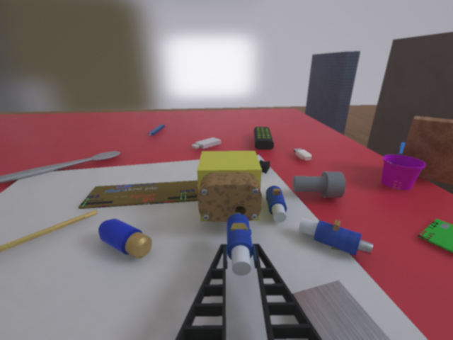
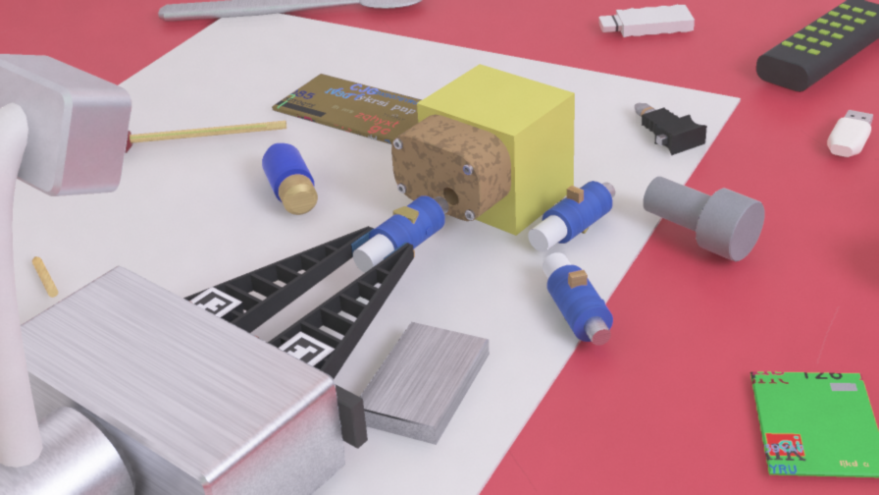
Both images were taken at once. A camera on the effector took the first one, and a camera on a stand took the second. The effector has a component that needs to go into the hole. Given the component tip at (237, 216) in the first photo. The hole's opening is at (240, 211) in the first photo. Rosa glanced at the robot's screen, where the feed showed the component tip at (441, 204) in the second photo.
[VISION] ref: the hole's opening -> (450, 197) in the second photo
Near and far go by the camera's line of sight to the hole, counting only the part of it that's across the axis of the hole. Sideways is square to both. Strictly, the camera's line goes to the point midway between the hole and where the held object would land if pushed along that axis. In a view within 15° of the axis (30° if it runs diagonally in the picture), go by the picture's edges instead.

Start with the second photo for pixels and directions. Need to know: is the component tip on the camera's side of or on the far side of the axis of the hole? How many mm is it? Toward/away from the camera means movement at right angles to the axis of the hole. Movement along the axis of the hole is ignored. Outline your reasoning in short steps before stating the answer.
The second photo: tip at (441, 204), hole at (450, 197)
The first photo: tip at (237, 216), hole at (240, 211)
Let g be the gap along the axis, d the offset away from the second photo's camera, and s the offset downward in the second photo
s ≈ 0.5 mm
In the second photo it looks 4.7 mm out along the axis: 0.76 g + 0.64 d = 4.7
In the first photo it looks -2.8 mm across the axis (right is positive): -0.78 d + 0.63 s = -2.8
Solving: g = 2.8 mm, d = 4.0 mm
Answer: far side, 4.0 mm
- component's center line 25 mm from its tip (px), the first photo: (239, 238)
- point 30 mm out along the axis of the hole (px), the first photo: (243, 236)
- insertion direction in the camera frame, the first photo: [-0.01, -0.41, 0.91]
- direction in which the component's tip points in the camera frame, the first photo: [-0.01, -0.41, 0.91]
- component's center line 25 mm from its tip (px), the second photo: (404, 231)
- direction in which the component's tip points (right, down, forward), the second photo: [0.63, -0.47, 0.62]
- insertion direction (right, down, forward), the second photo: [0.63, -0.47, 0.62]
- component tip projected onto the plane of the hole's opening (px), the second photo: (446, 201)
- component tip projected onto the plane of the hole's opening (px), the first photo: (237, 214)
